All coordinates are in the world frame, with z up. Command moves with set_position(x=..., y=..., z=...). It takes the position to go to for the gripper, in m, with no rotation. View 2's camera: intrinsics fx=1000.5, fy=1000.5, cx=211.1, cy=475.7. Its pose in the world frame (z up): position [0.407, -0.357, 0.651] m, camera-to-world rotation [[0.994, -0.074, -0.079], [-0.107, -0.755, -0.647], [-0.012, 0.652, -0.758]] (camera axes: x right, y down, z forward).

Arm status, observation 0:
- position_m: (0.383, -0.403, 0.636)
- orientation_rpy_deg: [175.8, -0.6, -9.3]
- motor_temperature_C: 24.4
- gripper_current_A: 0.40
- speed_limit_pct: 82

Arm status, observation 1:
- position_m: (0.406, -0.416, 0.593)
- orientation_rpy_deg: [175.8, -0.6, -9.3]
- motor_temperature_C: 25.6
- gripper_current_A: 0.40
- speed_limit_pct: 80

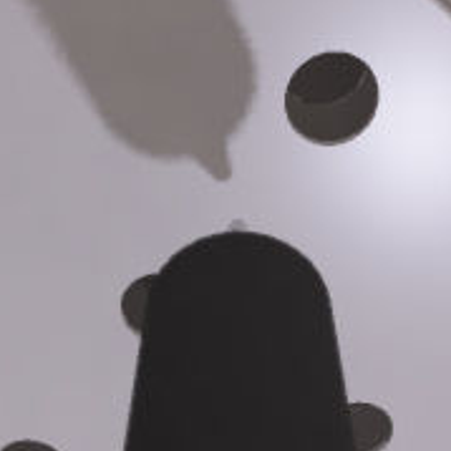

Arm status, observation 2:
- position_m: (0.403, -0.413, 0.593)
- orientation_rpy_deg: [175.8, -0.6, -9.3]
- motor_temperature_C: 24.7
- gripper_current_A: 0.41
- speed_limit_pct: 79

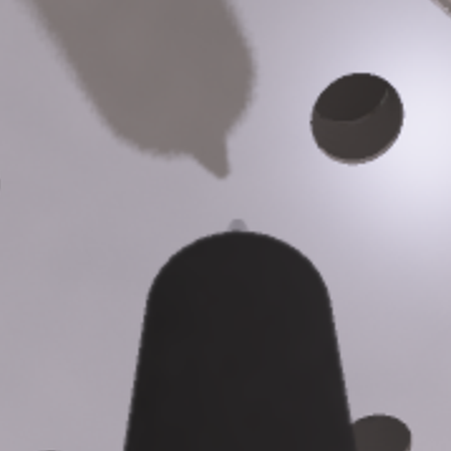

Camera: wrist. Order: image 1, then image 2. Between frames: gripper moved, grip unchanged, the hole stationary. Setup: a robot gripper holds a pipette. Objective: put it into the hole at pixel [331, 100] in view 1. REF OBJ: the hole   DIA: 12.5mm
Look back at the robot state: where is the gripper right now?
(0.403, -0.413, 0.593)

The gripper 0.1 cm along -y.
set_position(x=0.403, y=-0.414, z=0.593)
